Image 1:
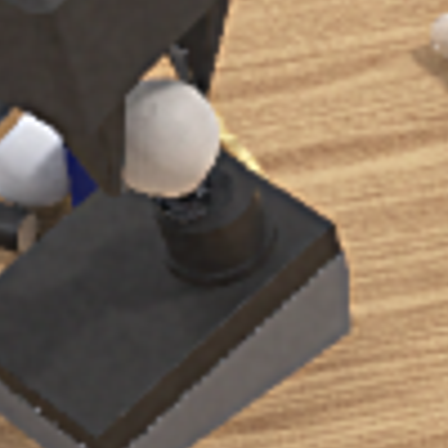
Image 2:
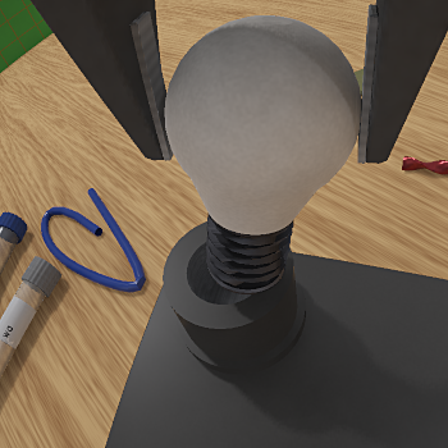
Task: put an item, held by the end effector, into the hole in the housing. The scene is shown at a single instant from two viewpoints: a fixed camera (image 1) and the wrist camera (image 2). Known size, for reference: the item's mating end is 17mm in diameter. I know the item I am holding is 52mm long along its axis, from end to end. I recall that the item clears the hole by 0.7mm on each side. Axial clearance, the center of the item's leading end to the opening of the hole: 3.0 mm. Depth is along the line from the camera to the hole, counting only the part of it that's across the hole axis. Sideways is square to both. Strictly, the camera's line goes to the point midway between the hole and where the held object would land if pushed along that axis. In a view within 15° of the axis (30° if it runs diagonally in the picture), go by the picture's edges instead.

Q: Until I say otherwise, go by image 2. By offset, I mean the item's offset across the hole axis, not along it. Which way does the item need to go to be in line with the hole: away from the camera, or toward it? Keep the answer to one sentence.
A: It needs to go away from the camera.

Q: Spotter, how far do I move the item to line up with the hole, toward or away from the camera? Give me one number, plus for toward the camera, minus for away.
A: -3.1 mm

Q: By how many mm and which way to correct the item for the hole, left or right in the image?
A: 4.1 mm left

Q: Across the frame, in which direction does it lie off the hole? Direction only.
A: right

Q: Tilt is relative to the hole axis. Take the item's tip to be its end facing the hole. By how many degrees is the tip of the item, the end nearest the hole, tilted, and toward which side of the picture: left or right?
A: 13° to the left

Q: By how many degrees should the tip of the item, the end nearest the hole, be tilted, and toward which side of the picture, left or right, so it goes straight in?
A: 13° to the right

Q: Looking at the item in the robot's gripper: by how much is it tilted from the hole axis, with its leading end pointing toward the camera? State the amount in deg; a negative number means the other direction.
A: 7

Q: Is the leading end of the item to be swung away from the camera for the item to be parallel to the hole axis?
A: Yes

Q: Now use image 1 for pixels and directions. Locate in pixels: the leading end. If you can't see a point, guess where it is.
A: [185, 195]

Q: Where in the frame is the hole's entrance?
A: [202, 192]

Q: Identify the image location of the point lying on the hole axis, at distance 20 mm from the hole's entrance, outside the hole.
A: [185, 145]

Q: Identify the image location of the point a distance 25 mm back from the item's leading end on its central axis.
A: [168, 155]

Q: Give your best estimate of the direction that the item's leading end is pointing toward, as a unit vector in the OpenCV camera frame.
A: [0.05, 0.38, 0.93]

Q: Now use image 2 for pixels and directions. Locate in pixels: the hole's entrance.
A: [226, 267]

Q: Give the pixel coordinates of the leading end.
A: [246, 265]

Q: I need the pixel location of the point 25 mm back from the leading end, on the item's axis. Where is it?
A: [256, 168]

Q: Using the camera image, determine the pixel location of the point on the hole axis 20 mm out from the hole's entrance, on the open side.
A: [208, 209]

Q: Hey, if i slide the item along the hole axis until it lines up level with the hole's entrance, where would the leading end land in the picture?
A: [247, 273]

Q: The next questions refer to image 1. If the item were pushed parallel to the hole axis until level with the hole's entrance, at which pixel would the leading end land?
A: [188, 202]

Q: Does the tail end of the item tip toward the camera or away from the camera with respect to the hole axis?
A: Toward

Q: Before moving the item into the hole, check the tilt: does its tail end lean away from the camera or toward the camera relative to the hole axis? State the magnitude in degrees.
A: Toward, 15°
